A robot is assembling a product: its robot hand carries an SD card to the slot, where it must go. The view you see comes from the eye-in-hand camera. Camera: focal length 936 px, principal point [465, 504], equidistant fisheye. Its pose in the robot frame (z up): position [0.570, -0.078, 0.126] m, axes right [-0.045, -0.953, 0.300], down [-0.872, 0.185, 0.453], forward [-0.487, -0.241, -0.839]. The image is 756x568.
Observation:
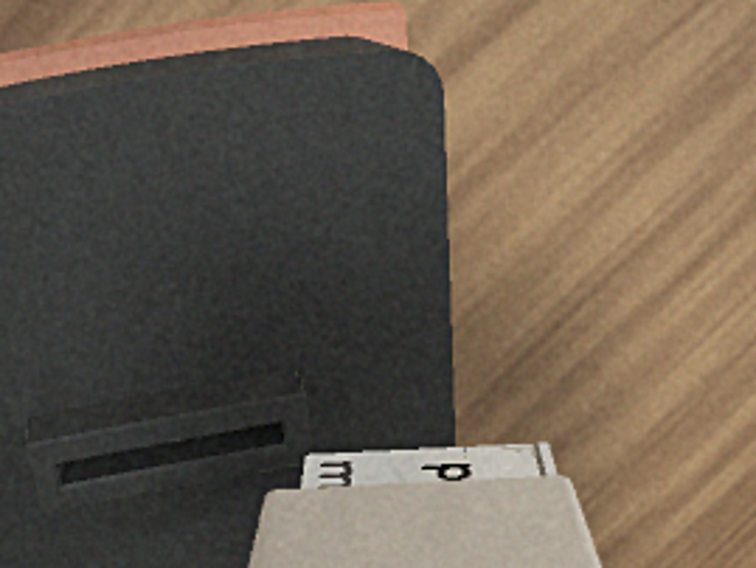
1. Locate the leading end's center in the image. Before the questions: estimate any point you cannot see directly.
[427, 456]

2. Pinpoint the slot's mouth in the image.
[170, 455]

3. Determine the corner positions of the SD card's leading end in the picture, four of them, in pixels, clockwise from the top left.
[305, 454], [548, 442], [547, 460], [308, 472]

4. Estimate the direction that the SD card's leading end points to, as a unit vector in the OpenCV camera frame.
[-0.07, -0.55, 0.83]

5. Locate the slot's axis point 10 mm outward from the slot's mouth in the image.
[173, 504]

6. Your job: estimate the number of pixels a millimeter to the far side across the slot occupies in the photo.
8.5

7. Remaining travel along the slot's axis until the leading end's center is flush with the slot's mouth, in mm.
10 mm

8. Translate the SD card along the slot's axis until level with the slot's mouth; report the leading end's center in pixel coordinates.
[402, 413]

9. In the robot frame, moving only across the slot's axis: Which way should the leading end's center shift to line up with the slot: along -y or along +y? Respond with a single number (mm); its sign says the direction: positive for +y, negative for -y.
25

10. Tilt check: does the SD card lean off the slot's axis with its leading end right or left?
right

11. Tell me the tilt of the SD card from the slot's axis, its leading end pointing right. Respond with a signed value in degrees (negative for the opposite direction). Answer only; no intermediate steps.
13.6

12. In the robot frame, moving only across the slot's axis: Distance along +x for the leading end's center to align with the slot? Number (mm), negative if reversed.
0

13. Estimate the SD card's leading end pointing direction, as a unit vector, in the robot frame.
[0.08, -0.24, -0.97]

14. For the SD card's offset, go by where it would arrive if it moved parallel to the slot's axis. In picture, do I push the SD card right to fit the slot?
No

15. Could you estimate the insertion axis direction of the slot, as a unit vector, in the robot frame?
[0.07, 0.00, -1.00]

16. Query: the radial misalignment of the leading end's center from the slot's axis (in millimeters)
25
